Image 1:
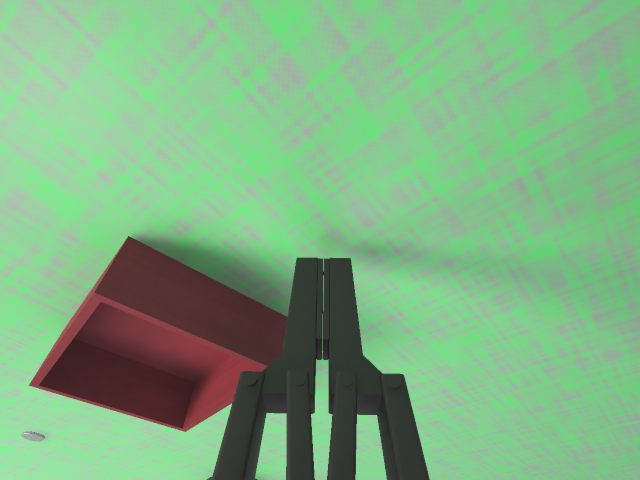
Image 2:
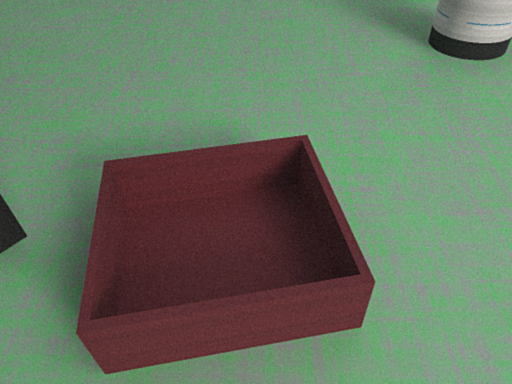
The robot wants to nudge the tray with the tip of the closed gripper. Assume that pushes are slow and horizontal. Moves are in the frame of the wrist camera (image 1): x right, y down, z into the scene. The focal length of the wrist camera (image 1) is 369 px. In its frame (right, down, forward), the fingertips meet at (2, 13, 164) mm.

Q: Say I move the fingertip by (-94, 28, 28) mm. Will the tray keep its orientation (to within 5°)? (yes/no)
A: no

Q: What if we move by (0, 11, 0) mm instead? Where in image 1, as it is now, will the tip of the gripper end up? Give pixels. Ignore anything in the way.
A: (323, 293)
